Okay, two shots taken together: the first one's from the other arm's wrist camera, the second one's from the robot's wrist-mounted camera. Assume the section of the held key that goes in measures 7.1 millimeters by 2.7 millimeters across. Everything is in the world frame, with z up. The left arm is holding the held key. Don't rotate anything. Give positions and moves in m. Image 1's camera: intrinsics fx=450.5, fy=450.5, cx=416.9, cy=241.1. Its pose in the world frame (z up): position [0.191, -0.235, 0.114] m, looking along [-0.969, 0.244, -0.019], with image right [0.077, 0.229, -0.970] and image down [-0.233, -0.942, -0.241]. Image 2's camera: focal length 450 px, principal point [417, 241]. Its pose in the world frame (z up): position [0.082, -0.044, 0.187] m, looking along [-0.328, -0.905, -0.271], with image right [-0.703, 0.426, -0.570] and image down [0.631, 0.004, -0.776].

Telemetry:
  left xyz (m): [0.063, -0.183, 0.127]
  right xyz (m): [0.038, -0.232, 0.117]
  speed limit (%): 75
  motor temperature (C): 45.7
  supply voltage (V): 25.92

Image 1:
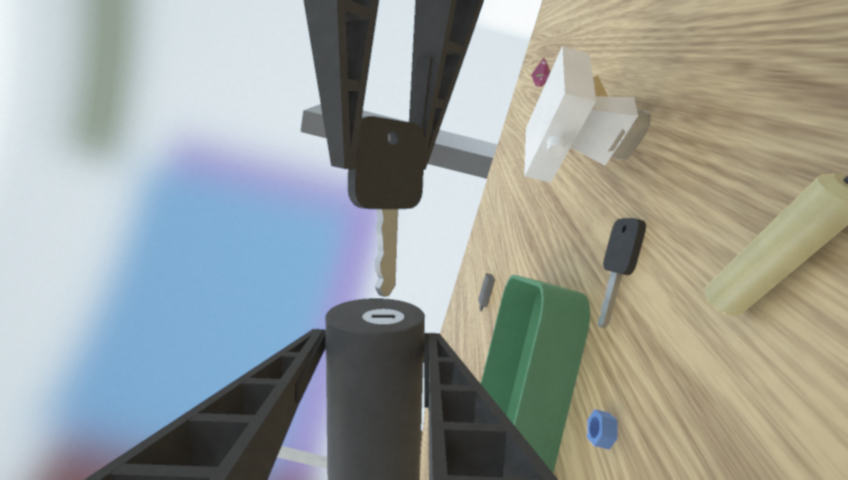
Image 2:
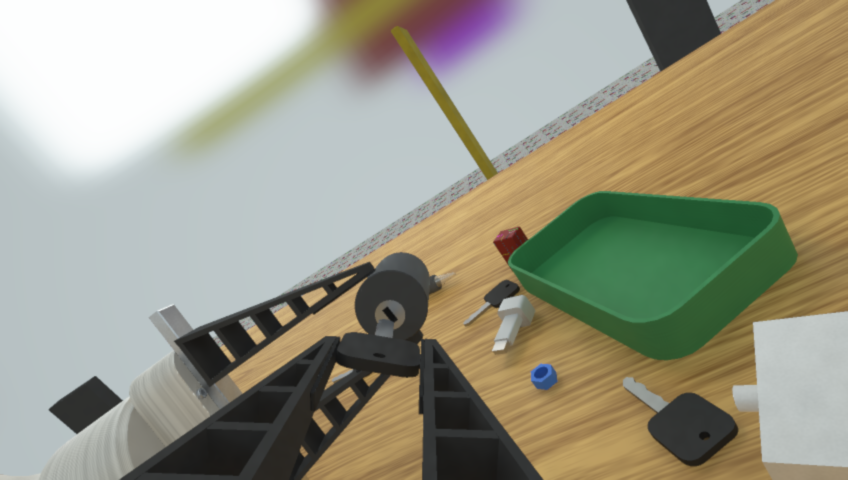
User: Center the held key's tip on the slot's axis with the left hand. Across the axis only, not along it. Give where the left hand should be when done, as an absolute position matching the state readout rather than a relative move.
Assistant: [0.061, -0.182, 0.127]
